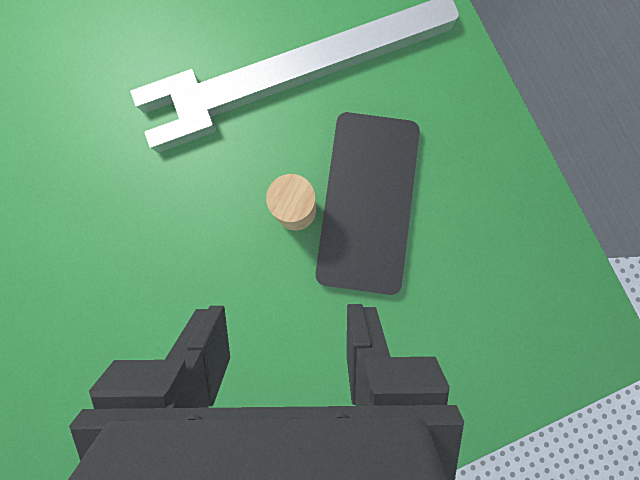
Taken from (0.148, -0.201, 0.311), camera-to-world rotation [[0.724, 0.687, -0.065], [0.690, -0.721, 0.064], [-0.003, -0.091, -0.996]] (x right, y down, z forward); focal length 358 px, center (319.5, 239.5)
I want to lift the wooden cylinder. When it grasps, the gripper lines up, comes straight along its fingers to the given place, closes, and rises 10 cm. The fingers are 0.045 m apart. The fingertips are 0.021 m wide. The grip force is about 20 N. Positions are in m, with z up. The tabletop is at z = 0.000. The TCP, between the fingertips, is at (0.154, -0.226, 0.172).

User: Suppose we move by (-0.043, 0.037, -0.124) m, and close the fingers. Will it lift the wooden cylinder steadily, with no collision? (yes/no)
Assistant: no

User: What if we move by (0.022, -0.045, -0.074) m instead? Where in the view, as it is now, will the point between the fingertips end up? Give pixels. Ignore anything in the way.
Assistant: (271, 395)

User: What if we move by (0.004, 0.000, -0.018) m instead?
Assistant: (297, 330)
